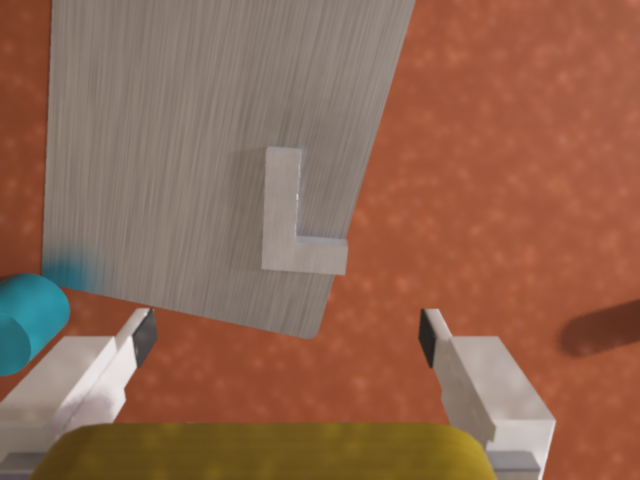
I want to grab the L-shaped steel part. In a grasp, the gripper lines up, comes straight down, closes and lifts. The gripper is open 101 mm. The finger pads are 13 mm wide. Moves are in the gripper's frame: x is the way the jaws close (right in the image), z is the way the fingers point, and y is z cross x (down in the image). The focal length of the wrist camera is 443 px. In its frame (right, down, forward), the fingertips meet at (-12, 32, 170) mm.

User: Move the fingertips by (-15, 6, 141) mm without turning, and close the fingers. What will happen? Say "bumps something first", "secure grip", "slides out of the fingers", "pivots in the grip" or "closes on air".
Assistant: closes on air

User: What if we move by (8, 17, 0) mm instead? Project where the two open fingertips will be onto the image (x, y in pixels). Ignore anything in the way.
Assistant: (182, 359) and (436, 359)

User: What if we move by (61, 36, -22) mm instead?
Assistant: (314, 439) and (588, 439)

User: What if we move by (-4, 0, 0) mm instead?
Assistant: (145, 323) and (409, 323)

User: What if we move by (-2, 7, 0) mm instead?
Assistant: (153, 339) and (413, 339)

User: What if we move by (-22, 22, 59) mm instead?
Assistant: (156, 300) and (349, 300)

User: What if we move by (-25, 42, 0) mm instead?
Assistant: (107, 411) and (350, 411)

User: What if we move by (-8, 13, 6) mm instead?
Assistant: (145, 342) and (393, 342)

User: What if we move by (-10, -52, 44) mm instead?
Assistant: (151, 166) and (383, 167)
